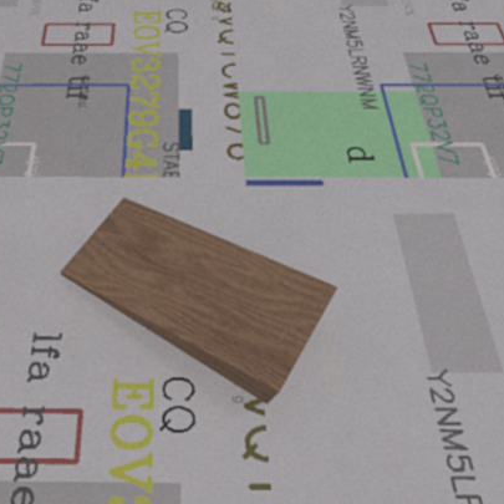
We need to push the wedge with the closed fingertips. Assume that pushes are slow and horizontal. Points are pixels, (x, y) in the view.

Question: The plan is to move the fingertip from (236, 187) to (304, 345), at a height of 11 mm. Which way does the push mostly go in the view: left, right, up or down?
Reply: down

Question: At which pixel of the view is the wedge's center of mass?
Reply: (215, 300)

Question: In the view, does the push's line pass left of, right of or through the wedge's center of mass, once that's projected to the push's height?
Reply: Right of it

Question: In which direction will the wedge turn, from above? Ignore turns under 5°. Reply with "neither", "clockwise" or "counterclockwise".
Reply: clockwise
